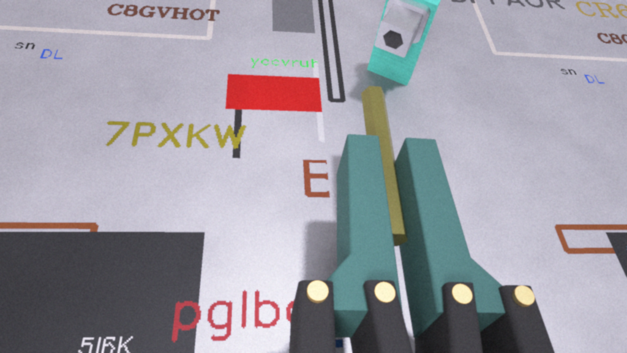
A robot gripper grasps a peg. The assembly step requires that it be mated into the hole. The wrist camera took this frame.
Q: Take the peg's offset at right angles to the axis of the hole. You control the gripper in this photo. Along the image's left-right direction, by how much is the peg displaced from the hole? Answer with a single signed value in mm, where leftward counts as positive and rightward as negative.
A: -3.6 mm
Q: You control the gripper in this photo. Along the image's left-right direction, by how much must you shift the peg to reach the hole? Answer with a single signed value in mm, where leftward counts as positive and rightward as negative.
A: +3.6 mm
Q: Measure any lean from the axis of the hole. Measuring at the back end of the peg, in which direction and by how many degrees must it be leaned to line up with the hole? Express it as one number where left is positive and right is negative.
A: +26°
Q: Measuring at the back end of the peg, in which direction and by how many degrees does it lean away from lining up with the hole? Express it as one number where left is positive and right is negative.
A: -26°
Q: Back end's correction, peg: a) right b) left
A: b
